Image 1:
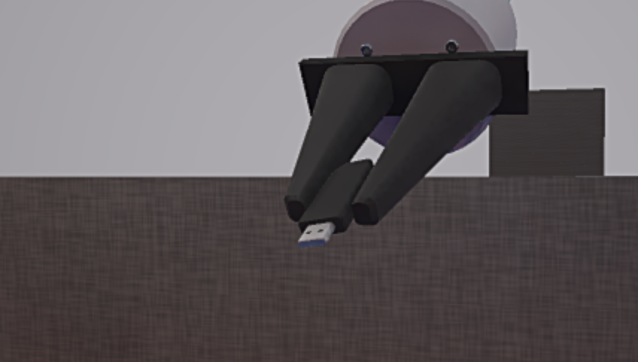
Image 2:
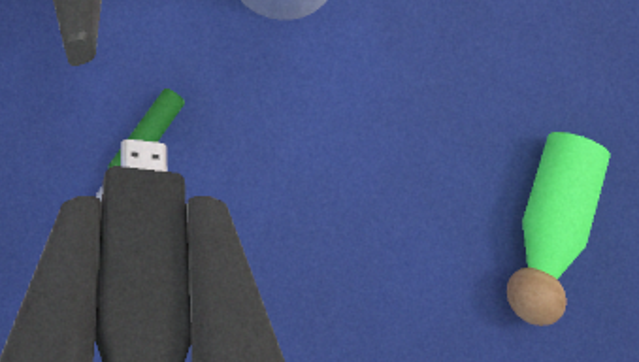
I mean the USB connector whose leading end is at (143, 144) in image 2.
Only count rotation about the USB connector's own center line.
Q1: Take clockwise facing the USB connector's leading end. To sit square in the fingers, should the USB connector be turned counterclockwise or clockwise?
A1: clockwise
